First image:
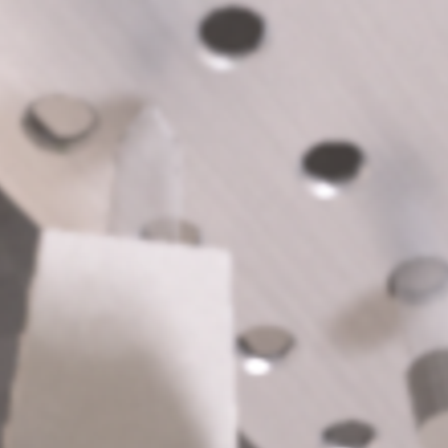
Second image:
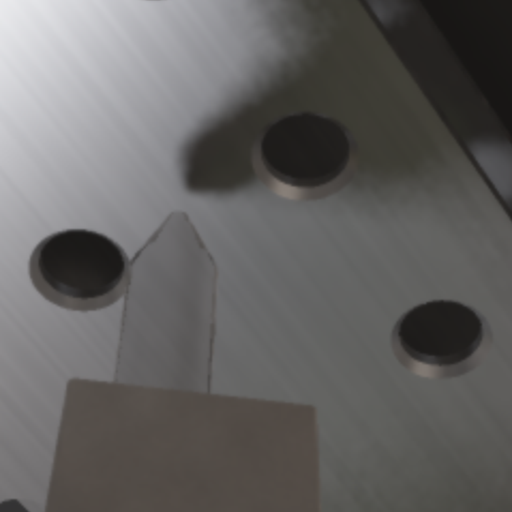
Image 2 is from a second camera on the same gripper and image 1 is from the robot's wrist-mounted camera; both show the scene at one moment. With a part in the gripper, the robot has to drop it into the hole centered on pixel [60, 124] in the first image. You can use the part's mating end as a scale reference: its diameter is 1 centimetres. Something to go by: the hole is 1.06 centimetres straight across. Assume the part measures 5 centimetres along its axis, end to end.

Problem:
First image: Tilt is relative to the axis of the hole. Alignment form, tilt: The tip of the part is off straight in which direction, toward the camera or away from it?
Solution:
The tip is off straight by 2° away from the camera.

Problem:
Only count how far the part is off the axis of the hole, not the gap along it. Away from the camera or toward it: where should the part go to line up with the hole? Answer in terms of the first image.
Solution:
Away from it

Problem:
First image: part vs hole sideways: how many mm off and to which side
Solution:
14.0 mm, right

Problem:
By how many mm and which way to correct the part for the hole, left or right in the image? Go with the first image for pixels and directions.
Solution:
14.0 mm left

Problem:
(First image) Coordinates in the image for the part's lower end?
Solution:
(150, 113)

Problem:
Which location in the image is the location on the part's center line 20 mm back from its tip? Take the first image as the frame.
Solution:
(144, 212)

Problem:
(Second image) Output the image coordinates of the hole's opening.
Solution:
(305, 156)

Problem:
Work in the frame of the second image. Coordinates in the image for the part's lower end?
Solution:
(178, 219)

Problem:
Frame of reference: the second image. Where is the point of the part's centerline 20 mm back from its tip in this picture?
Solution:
(165, 349)

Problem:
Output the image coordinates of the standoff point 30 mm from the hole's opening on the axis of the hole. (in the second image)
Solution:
(304, 344)

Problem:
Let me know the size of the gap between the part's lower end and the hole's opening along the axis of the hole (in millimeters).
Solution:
4.1 mm

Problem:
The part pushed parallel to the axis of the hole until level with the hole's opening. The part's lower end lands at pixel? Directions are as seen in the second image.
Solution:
(181, 196)

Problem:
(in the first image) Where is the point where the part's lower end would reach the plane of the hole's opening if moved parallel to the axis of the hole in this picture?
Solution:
(151, 95)

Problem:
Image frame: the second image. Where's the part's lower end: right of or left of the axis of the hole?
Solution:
Left

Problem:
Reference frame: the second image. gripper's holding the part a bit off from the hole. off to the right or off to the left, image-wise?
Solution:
to the left
